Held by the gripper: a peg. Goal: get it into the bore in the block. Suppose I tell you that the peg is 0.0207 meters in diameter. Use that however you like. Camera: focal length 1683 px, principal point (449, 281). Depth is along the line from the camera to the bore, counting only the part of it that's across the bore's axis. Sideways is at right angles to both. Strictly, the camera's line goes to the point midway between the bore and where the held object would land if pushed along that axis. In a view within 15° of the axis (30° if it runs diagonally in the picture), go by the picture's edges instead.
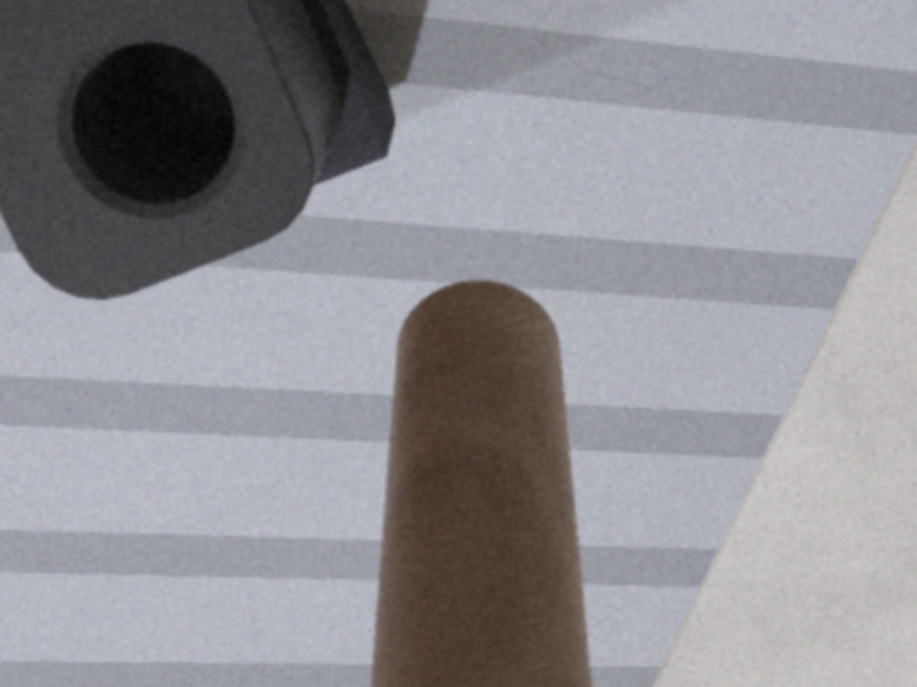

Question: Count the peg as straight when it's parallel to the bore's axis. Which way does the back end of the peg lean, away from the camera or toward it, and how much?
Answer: Away from the camera, 11 degrees.

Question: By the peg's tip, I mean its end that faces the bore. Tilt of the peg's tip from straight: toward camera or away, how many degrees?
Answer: Toward, 11°

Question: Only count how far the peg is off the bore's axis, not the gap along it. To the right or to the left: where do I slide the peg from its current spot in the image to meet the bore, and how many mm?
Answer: To the left, 48.6 mm

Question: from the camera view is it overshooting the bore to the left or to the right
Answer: to the right

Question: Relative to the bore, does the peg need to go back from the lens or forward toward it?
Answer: Forward toward the lens, 10.3 mm.

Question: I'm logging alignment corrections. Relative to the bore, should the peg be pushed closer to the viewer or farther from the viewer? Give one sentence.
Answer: It should be pushed closer to the viewer.

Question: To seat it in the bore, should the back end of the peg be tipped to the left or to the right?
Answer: left

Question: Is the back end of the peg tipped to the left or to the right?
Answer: right

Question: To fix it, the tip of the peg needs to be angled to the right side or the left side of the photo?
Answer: It needs to be angled to the right side.
